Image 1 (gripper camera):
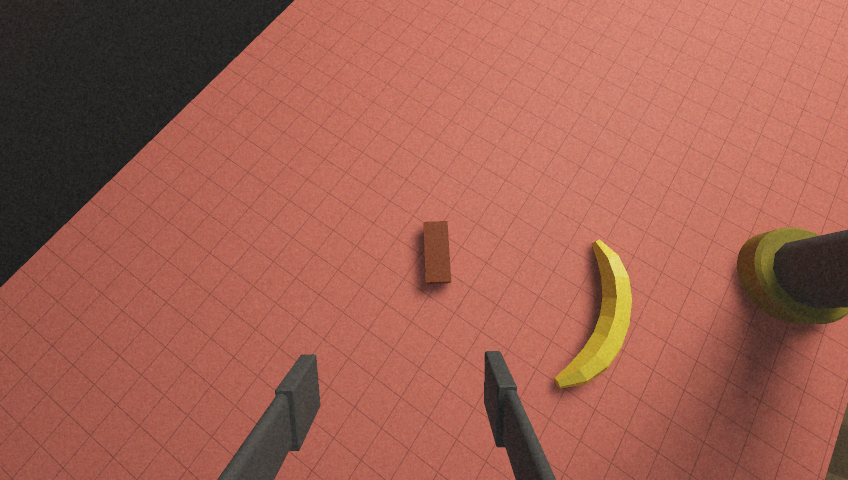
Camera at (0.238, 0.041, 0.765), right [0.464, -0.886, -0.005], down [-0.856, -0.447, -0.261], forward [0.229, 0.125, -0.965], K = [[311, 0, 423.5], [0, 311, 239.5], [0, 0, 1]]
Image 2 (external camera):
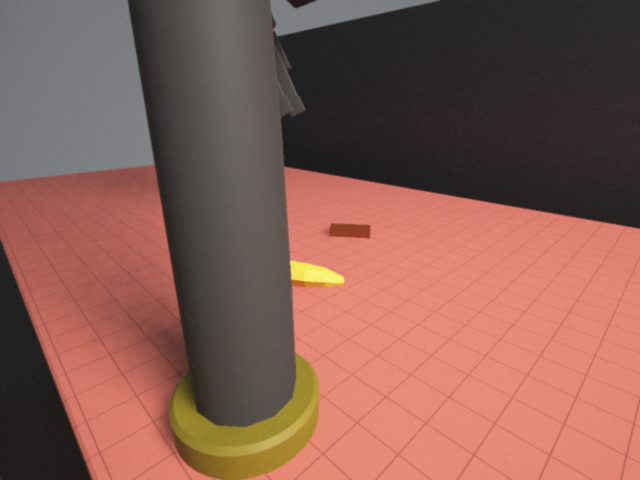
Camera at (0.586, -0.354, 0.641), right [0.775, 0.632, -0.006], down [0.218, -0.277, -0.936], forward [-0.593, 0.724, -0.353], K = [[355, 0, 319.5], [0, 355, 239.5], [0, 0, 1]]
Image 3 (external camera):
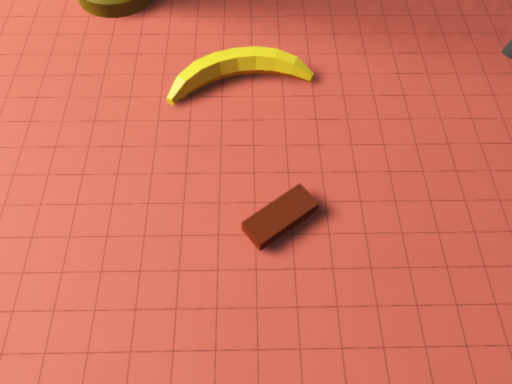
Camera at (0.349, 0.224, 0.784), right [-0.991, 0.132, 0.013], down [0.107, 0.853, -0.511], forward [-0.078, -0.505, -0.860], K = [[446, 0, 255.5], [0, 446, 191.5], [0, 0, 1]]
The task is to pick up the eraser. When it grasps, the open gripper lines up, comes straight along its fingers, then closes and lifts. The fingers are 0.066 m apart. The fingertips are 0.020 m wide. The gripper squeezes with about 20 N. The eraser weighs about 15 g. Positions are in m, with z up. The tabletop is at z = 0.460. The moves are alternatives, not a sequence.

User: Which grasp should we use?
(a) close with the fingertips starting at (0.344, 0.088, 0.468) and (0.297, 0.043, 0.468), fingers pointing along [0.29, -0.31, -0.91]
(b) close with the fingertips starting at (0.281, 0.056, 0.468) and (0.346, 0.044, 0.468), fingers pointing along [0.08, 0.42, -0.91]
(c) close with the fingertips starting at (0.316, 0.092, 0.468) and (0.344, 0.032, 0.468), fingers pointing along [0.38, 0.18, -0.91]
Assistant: (c)

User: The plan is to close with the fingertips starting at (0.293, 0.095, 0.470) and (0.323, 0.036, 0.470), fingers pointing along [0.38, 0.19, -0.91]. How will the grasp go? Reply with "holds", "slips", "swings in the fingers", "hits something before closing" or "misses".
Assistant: holds
